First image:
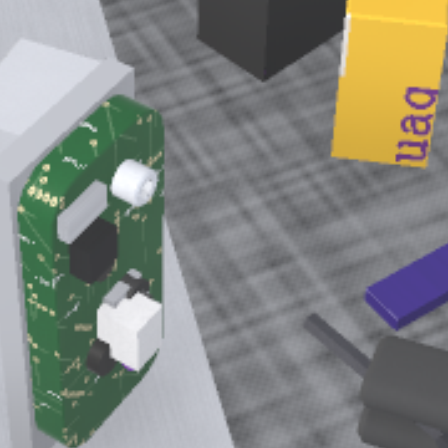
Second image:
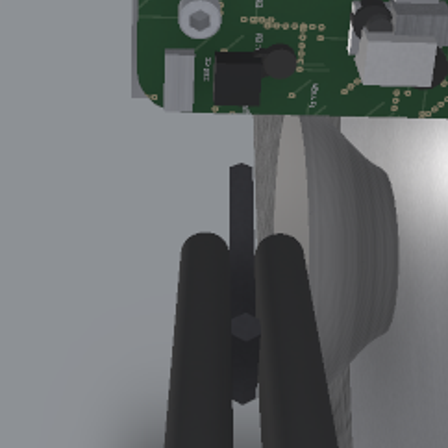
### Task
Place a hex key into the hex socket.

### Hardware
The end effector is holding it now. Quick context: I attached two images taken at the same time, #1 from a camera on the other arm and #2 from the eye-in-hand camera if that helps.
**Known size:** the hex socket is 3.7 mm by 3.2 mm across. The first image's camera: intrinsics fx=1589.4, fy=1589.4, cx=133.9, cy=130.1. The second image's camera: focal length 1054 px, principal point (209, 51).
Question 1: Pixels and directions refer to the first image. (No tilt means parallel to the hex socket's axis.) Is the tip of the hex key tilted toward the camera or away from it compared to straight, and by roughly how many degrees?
Away from the camera, 12°

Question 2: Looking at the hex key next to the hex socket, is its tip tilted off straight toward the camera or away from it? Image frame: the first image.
Its tip is tilted off away from the camera.

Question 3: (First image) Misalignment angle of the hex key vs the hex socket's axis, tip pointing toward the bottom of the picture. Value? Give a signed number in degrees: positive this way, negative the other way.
-12

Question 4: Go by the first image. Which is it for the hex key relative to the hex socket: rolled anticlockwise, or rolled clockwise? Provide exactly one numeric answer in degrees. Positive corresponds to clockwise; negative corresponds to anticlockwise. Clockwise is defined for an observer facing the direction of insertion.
-2
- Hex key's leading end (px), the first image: (309, 320)
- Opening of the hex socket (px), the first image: (147, 189)
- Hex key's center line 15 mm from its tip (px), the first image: (376, 377)
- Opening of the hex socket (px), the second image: (200, 21)
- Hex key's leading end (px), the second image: (241, 170)
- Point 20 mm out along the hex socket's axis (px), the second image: (202, 78)
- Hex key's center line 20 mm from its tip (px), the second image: (242, 299)
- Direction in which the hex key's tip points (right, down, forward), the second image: [0.02, -0.67, 0.74]
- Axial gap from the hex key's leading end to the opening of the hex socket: 35.3 mm
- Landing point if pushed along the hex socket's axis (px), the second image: (229, 52)
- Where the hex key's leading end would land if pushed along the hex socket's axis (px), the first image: (129, 228)
